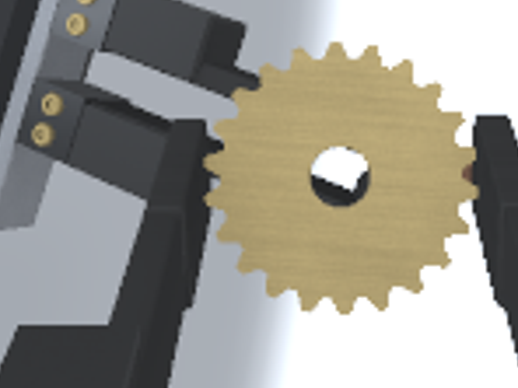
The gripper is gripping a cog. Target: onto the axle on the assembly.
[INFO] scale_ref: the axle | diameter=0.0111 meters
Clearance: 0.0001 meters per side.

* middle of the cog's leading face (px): (340, 177)
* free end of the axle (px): (376, 192)
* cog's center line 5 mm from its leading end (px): (340, 177)
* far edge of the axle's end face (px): (359, 195)
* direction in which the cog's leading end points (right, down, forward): [0.06, 0.09, 0.99]
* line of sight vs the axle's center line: 16.2 degrees
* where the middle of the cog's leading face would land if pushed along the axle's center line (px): (376, 171)
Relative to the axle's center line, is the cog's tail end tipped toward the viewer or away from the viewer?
toward
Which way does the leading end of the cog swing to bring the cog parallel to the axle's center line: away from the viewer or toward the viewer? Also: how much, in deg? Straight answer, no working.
18.0 degrees toward
